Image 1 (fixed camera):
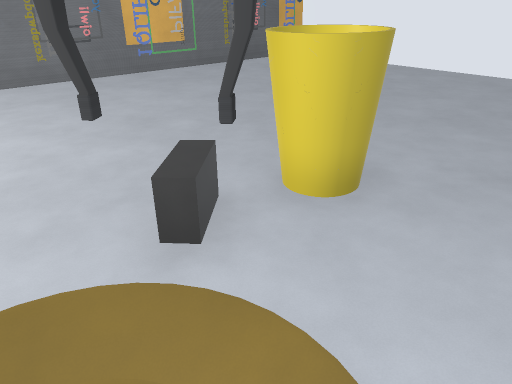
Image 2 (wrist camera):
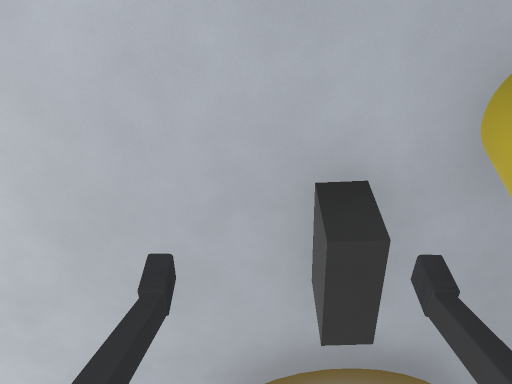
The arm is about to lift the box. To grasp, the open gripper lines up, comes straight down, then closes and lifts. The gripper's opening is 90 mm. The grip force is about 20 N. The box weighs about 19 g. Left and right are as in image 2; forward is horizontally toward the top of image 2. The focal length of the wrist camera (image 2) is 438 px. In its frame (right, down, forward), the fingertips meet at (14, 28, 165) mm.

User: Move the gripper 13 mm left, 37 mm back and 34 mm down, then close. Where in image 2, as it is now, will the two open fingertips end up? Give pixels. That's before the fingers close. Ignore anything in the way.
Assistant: (167, 272) and (351, 273)

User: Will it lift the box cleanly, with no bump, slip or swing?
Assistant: No.

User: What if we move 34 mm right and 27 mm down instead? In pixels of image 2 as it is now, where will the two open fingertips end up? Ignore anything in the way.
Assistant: (264, 220) and (474, 221)

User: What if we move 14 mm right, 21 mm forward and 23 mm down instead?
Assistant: (212, 186) and (441, 187)

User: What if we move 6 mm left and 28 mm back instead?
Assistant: (167, 315) and (385, 315)

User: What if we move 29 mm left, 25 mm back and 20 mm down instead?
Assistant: (123, 275) and (324, 276)

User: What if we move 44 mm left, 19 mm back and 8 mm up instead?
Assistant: (64, 317) and (296, 318)

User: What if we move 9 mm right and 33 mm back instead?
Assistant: (204, 322) and (419, 323)

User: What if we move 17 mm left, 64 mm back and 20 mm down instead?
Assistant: (160, 331) and (341, 331)

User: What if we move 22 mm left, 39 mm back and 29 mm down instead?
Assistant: (147, 282) and (334, 283)
